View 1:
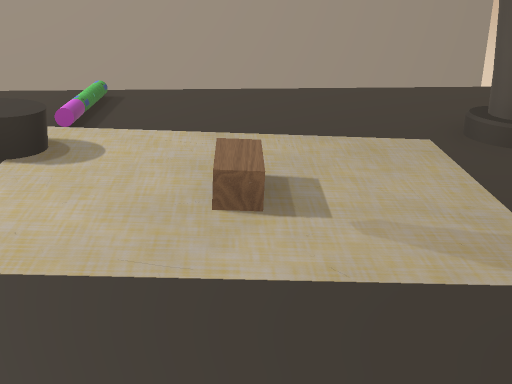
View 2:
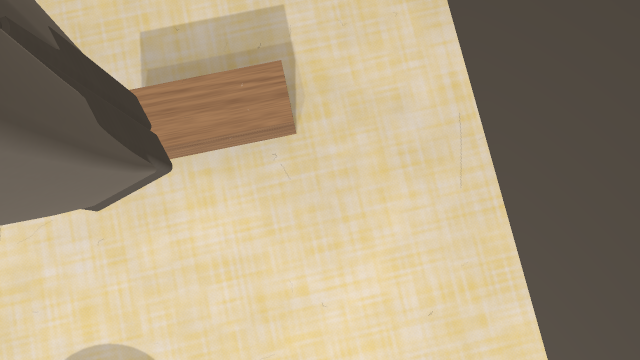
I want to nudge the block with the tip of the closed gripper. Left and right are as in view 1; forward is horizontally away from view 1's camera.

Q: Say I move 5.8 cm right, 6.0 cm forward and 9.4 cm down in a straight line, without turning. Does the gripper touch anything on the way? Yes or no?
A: No
